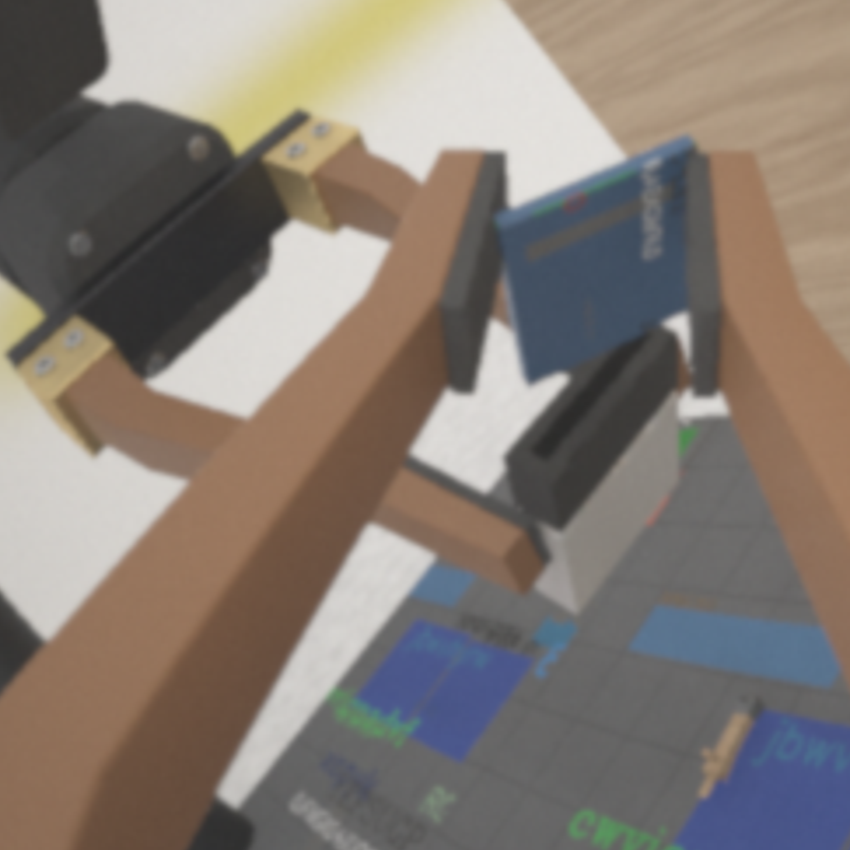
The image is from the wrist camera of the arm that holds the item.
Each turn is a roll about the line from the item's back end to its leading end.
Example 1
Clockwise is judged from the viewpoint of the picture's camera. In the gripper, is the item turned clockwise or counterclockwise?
counterclockwise
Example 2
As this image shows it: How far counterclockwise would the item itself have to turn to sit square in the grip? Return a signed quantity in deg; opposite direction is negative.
-30
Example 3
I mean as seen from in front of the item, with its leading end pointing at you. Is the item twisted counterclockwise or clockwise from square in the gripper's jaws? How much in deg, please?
clockwise, 30°
